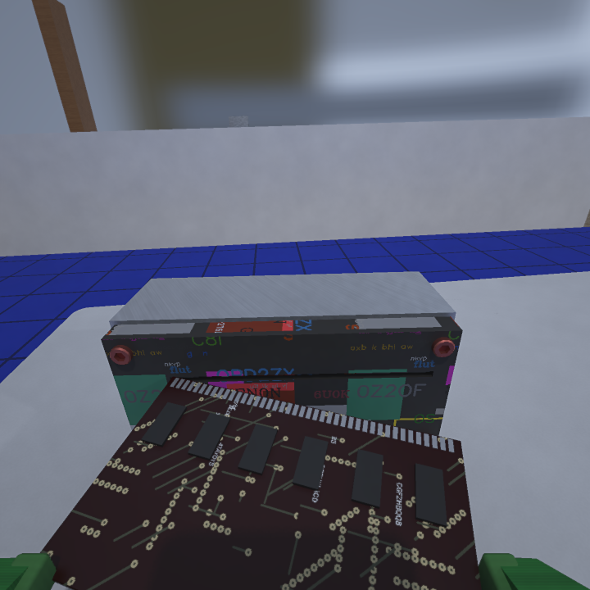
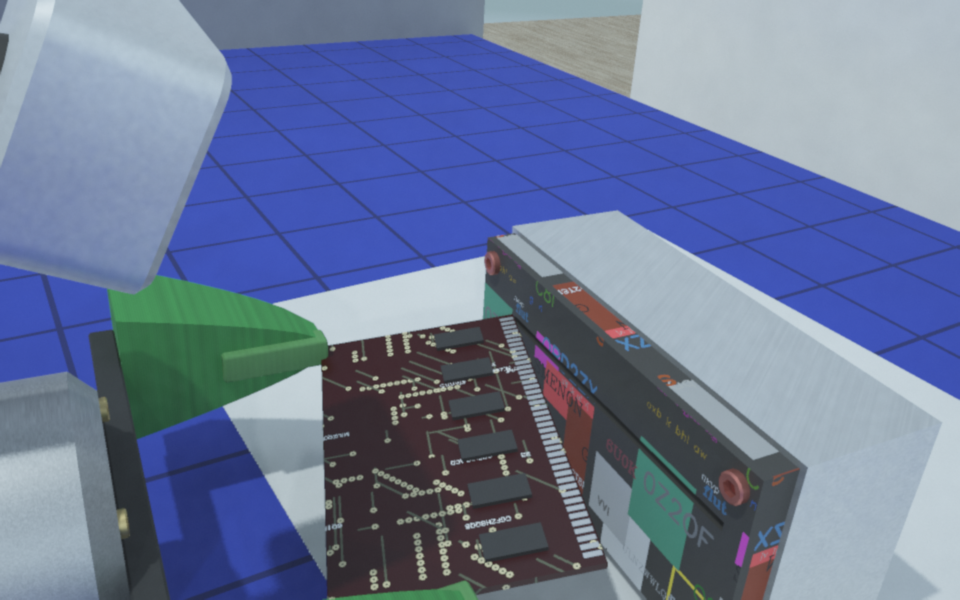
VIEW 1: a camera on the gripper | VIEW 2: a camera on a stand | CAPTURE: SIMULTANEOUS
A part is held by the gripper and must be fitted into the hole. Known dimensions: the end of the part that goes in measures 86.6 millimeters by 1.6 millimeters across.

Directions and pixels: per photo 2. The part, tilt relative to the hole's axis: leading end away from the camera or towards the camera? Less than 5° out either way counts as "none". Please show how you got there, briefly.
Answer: If it were straight, the part would be seen about 63° from end-on
It's seen about 81° from end-on
Its tail end leans 81 - 63 = 18° away from the camera, so its leading end points towards the camera
Final answer: towards
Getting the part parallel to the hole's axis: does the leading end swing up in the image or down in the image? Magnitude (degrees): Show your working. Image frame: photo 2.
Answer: Leading end at x=551, y=417
50 mm back along its center line: x=332, y=457
If it were straight, that would be at x=340, y=472
The difference has a component of 16.9 px up in the image
At about 4.75 px/mm, that's 16.9 / 4.75 = 3.6 mm
Its tail end leans asin(3.6 / 50) = 4° that way, so its leading end points down in the image
Final answer: 4° up
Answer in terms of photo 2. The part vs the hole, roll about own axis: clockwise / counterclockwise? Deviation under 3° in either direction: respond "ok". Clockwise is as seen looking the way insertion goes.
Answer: ok
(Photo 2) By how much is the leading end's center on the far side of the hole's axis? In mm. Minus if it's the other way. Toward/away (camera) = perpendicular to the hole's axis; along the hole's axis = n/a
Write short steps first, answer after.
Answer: Photo 2: leading end at x=551, y=417, hole at x=600, y=405
Photo 1: leading end at x=301, y=406, hole at x=301, y=377
Let g be the gap along the axis, d the offset away from photo 2's camera, and s the offset downward in photo 2
s ≈ -0.1 mm
In photo 2 it looks 11.5 mm out along the axis: 0.86 g + 0.5 d = 11.5
In photo 1 it looks 0.0 mm across the axis (right is positive): -0.76 d + 0.65 s = 0.0
Solving: g = 13.4 mm, d = -0.1 mm
Final answer: -0.1
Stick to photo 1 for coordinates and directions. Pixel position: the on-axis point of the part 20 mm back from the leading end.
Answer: x=281, y=472
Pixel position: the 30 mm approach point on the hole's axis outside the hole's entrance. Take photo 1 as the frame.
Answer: x=303, y=456
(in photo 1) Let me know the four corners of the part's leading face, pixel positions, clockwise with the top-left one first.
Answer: x=178, y=377, x=452, y=438, x=450, y=441, x=179, y=380
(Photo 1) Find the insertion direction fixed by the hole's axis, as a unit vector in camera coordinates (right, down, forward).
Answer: [0.00, -0.44, 0.90]
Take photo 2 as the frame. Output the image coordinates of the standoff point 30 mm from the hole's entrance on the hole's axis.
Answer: x=486, y=435
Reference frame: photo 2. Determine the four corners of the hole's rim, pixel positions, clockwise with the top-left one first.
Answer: x=516, y=317, x=719, y=518, x=717, y=526, x=516, y=325
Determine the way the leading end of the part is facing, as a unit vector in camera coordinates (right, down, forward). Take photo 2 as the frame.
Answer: [0.98, -0.16, 0.11]
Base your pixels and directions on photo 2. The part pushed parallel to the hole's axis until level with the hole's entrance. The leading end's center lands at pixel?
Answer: x=600, y=404
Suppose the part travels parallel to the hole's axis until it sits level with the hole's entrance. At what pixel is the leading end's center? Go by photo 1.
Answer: x=301, y=376
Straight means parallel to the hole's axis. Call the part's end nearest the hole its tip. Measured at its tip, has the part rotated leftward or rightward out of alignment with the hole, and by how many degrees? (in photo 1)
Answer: Rightward, 16°
